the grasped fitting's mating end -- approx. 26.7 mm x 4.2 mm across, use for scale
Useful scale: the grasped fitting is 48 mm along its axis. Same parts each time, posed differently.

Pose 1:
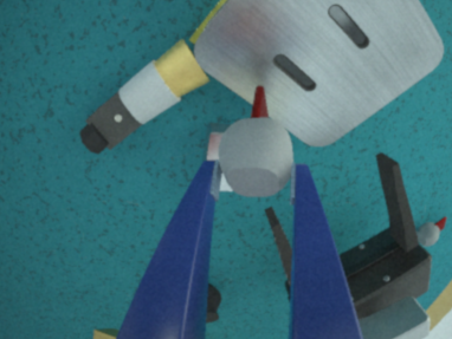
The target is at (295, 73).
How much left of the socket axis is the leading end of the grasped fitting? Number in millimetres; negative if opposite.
18.7
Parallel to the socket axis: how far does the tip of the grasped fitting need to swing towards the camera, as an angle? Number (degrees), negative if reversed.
-5
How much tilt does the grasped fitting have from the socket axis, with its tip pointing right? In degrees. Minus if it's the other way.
5
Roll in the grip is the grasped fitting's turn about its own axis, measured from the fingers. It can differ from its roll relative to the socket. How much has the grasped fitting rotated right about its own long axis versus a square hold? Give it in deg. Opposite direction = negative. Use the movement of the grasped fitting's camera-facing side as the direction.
-6
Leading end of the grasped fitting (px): (263, 105)
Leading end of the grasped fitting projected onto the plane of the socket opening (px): (263, 89)
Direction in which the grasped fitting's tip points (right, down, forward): [0.05, -0.77, 0.63]

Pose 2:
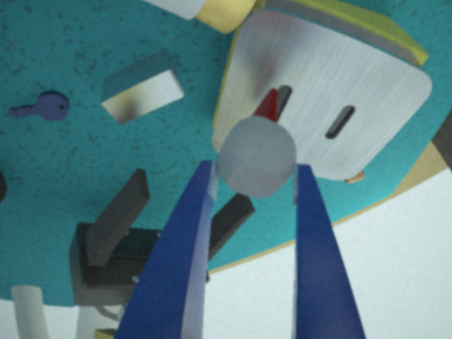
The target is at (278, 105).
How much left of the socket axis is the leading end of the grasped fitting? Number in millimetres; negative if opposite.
7.9
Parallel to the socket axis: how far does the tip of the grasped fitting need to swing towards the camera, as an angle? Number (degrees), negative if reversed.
1
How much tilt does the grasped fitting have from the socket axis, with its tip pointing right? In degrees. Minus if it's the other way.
1
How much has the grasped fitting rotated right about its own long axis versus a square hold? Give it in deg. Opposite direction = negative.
30
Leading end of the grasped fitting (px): (263, 105)
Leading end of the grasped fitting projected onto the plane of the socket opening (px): (264, 96)
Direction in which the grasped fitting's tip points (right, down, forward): [0.05, -0.77, 0.63]

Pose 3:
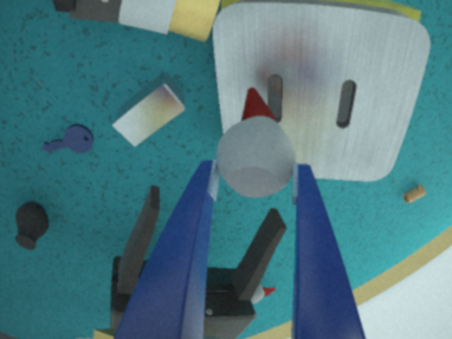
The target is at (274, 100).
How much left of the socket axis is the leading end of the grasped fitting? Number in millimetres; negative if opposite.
5.5
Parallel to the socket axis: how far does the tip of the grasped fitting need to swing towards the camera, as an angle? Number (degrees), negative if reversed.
-9
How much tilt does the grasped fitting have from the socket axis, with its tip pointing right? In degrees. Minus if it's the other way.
-5
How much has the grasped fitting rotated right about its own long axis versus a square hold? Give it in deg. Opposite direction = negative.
-27
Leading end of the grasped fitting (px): (263, 105)
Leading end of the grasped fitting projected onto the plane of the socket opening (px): (264, 98)
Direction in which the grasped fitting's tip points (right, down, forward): [0.05, -0.77, 0.63]
